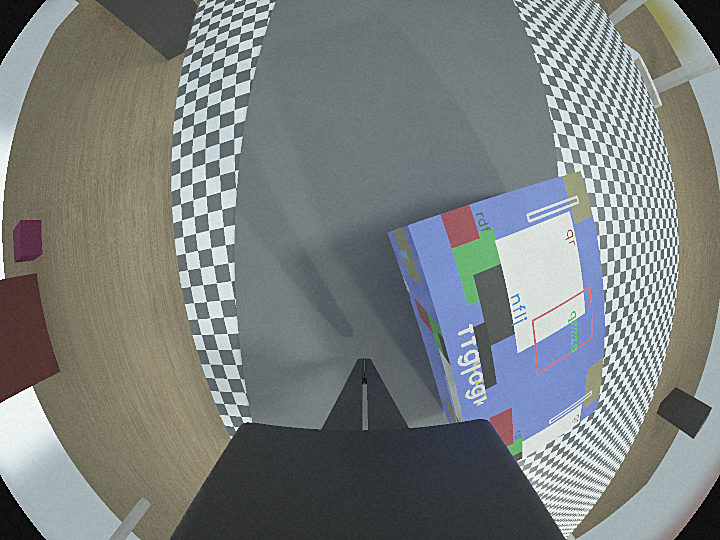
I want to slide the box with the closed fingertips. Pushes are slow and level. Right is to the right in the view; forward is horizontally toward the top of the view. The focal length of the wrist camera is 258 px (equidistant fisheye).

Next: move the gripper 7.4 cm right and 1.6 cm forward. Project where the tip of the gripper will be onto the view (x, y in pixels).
(477, 333)

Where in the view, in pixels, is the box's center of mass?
(507, 327)

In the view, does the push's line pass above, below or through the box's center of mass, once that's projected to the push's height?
Below it

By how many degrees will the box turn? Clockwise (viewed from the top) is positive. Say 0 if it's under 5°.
-16

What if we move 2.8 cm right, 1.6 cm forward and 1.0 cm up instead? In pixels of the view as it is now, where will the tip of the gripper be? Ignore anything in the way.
(413, 343)

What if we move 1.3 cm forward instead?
(364, 343)

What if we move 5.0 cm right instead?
(440, 358)

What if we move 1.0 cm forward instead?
(364, 347)
